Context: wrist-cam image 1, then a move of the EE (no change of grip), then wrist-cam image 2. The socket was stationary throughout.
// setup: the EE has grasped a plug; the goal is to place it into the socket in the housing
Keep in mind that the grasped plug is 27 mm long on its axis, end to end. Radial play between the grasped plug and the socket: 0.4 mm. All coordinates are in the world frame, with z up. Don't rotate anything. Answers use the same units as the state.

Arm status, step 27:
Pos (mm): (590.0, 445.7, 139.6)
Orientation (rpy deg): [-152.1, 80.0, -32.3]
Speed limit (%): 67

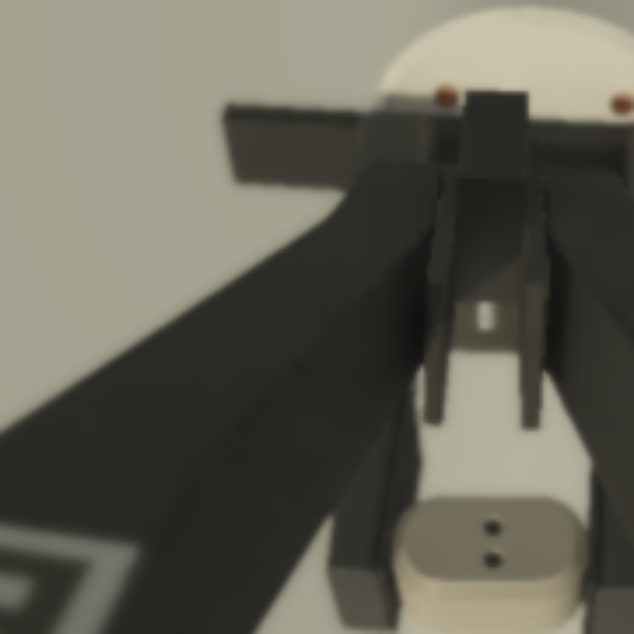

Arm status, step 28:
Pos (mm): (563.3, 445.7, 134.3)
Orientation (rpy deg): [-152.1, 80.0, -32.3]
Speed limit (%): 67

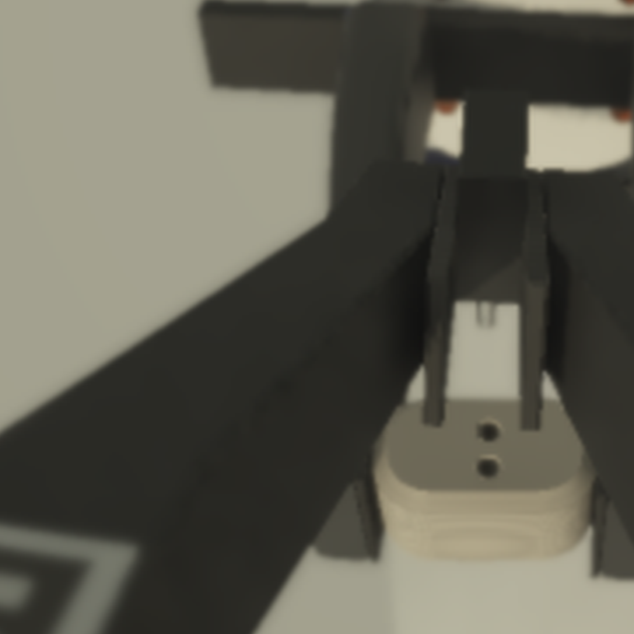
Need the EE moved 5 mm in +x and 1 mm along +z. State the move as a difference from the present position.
(5.0, 0.0, 1.0)

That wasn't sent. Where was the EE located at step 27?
(590.0, 445.7, 139.6)
